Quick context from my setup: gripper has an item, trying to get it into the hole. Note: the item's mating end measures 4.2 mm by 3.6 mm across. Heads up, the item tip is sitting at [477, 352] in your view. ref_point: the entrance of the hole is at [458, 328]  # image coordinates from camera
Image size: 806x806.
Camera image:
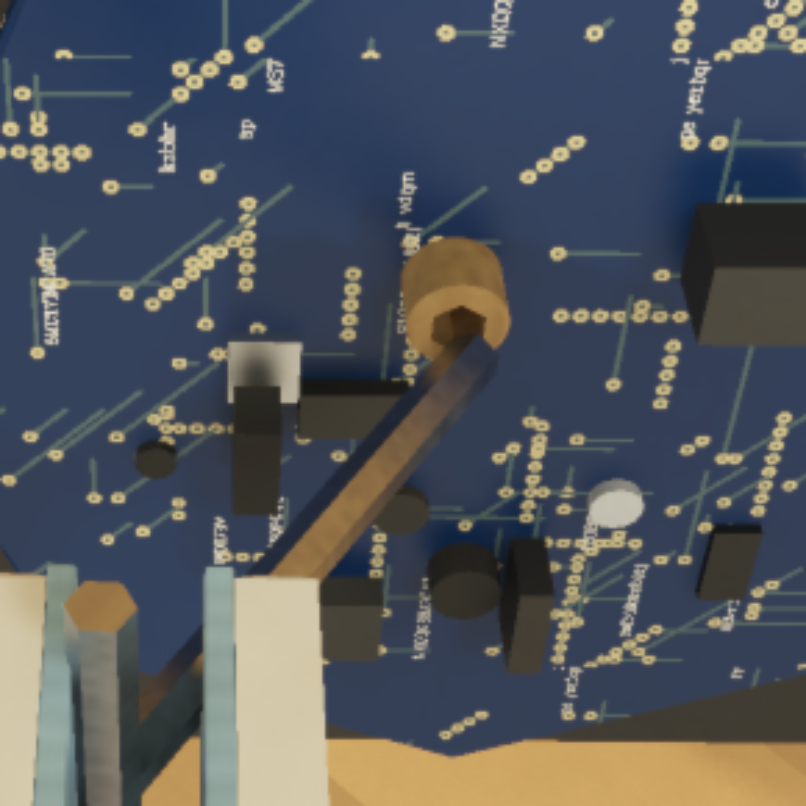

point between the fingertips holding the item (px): [142, 678]
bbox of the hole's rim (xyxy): [431, 306, 485, 350]
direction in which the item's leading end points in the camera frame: [0.57, -0.59, 0.57]
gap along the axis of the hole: 1.0 mm
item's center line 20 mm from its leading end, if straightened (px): [506, 547]
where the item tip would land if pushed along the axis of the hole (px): [476, 343]
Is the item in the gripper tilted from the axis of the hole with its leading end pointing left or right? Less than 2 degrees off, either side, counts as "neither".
right
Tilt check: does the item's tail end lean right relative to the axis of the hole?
no
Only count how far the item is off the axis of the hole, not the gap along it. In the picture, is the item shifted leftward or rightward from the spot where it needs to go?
It's shifted rightward.
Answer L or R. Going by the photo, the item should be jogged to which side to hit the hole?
L
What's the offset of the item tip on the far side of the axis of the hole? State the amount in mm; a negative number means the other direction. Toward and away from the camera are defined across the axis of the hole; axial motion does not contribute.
1.7
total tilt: 34 degrees
